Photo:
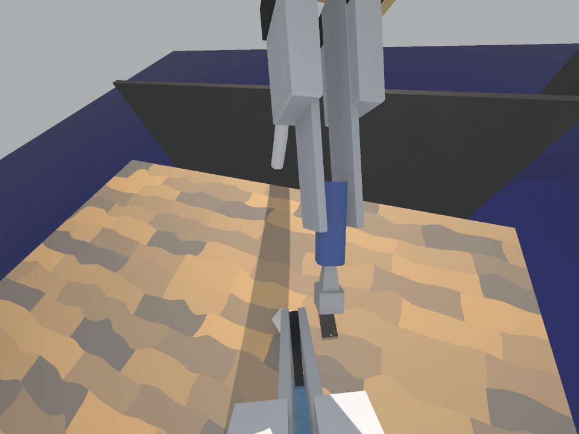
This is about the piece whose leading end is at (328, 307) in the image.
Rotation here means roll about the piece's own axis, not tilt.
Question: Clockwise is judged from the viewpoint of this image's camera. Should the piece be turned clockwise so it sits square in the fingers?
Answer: No

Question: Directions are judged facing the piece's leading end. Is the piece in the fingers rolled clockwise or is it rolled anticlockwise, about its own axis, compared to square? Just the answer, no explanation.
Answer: Anticlockwise
